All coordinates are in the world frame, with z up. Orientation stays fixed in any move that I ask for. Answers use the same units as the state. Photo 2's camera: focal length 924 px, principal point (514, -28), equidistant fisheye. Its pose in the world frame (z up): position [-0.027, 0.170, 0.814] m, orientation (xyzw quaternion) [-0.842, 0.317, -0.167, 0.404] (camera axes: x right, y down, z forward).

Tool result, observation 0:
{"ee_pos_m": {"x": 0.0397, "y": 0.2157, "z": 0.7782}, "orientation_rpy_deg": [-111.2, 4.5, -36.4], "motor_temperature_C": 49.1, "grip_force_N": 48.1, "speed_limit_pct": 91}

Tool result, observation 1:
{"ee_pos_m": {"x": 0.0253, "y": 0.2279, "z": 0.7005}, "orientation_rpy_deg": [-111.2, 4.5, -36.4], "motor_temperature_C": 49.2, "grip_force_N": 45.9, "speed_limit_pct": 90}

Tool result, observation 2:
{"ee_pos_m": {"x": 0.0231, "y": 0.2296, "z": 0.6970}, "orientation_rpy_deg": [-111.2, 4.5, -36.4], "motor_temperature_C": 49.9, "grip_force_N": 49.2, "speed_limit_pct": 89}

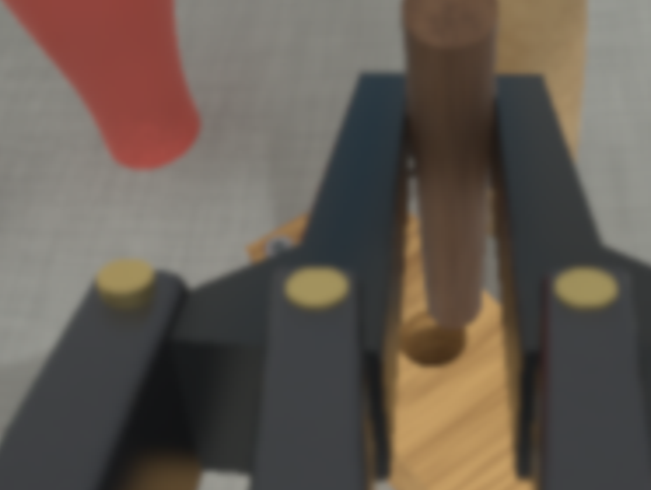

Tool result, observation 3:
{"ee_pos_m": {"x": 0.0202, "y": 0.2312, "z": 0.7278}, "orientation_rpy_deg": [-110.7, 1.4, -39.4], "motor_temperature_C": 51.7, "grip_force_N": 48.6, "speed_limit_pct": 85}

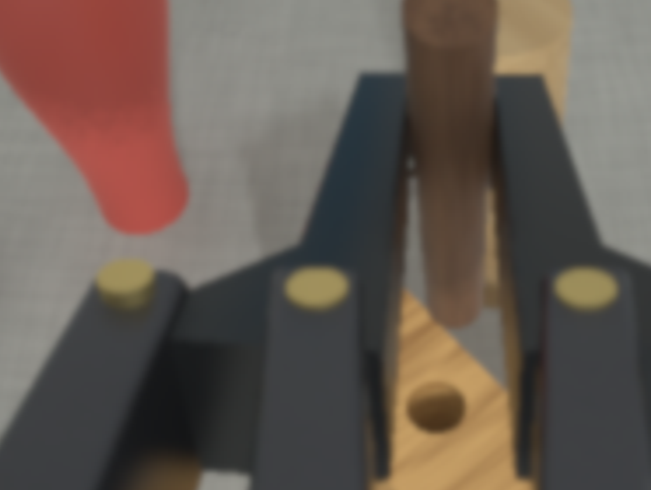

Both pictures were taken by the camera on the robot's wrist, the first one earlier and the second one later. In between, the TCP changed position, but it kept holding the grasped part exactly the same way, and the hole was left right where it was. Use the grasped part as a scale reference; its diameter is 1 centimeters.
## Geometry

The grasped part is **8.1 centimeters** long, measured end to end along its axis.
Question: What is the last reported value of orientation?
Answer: [-110.7, 1.4, -39.4]
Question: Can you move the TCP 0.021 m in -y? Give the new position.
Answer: {"x": 0.0202, "y": 0.2102, "z": 0.7278}
